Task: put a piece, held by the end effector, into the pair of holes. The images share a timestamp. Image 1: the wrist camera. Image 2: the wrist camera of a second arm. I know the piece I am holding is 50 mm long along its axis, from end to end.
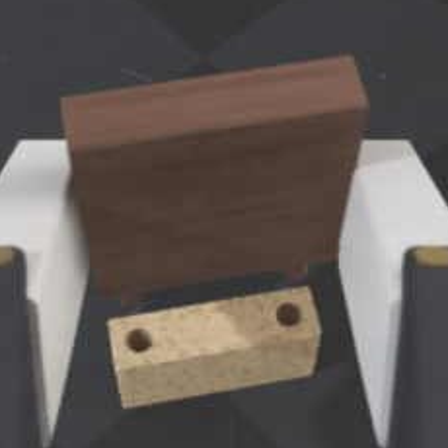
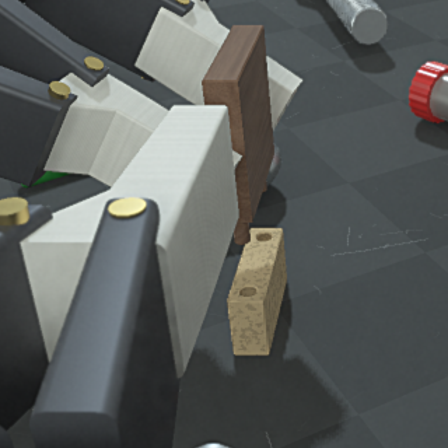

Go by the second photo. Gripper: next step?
It's lined up and straight, so push it straight in.
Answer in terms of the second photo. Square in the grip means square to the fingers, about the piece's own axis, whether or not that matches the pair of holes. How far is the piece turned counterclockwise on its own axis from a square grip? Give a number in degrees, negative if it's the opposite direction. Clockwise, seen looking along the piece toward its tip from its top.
+11
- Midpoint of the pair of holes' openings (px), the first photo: (214, 326)
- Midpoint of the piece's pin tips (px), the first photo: (214, 284)
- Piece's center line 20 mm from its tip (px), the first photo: (214, 222)
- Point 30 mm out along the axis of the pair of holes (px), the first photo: (214, 243)
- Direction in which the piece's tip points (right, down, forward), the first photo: [0.00, 0.51, 0.86]
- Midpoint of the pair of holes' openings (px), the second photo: (256, 262)
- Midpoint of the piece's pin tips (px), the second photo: (251, 215)
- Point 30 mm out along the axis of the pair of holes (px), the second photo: (247, 172)
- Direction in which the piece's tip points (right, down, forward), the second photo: [0.00, 0.87, 0.50]
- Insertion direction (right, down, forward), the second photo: [0.00, 0.87, 0.50]
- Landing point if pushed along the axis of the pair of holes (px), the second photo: (256, 262)
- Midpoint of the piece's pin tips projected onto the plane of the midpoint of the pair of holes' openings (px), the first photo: (214, 325)
